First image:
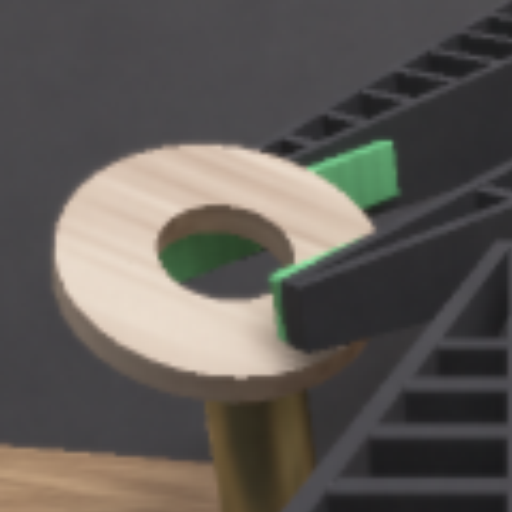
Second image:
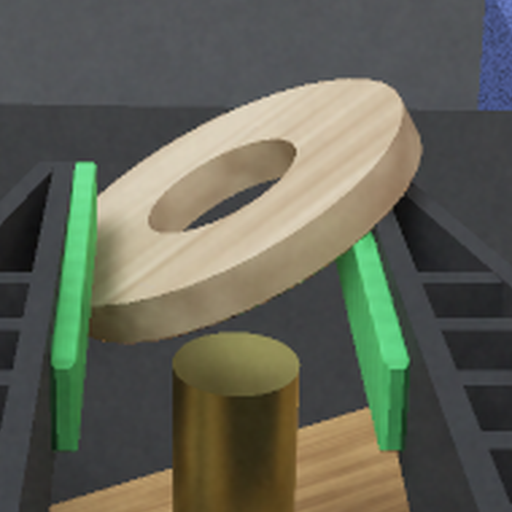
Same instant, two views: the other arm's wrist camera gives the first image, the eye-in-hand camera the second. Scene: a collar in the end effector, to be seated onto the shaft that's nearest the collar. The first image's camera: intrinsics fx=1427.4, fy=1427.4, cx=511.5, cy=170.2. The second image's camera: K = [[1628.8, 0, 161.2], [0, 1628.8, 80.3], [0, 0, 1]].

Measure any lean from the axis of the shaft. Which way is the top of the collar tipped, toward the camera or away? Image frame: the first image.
toward

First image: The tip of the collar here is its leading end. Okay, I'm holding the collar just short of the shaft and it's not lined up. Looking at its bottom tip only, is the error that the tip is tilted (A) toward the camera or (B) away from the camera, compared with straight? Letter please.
B

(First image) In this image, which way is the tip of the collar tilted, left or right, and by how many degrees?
Left, 13 degrees

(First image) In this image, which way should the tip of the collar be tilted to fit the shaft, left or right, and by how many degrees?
Right, 13 degrees

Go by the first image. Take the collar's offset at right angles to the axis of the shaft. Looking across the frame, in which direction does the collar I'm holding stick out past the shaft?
To the left.

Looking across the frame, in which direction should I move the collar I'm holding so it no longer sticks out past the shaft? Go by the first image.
To the right.

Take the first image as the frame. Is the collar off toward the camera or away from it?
toward
